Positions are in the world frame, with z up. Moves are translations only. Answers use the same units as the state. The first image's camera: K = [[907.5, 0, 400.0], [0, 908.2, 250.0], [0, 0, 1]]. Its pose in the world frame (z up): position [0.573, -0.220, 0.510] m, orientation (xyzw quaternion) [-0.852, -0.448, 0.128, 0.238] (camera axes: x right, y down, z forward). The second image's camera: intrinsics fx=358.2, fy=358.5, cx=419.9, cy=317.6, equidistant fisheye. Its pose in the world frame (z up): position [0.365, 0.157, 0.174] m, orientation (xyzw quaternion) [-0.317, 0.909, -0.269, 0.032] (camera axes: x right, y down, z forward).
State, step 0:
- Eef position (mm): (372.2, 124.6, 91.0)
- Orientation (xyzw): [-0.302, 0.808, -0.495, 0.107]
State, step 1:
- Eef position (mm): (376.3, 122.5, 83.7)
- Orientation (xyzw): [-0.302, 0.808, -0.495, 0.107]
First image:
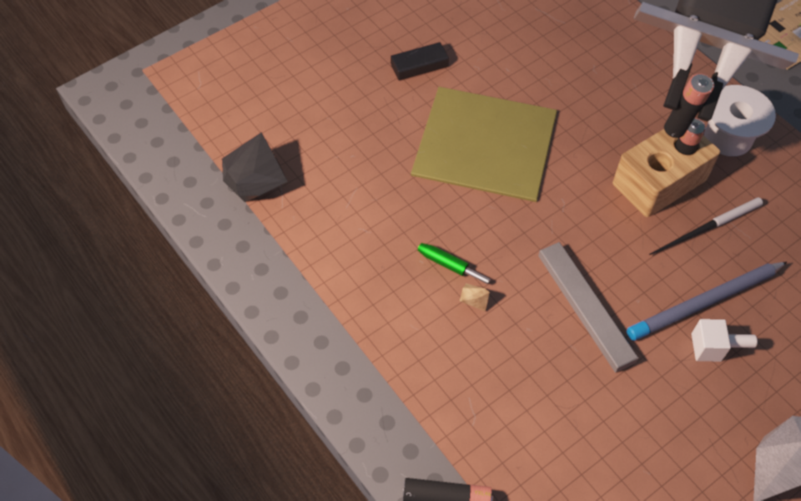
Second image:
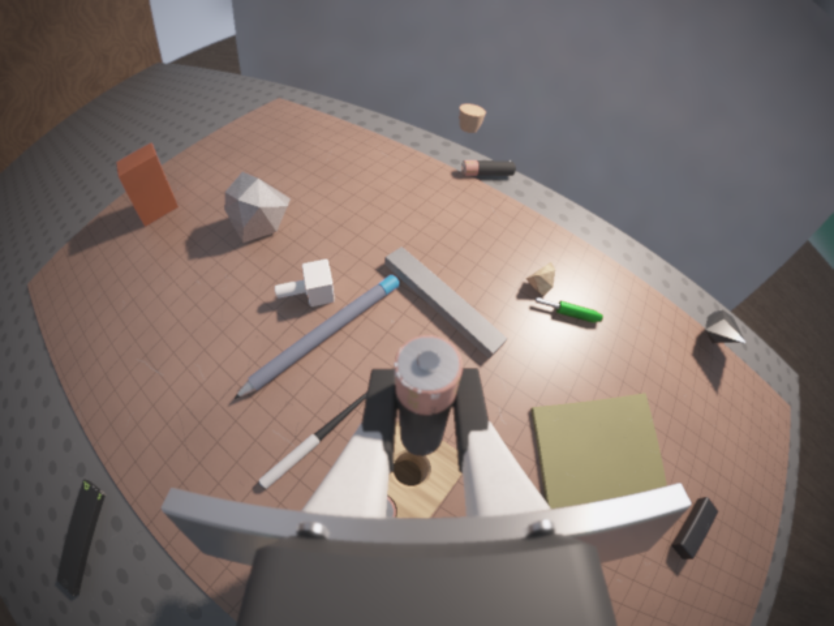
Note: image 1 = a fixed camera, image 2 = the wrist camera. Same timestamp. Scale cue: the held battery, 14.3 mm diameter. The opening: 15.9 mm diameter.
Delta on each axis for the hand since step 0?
(4.1, -2.1, -7.3)
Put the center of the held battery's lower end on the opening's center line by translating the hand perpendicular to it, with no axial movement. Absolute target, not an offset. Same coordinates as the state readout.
(372.5, 127.3, 83.7)
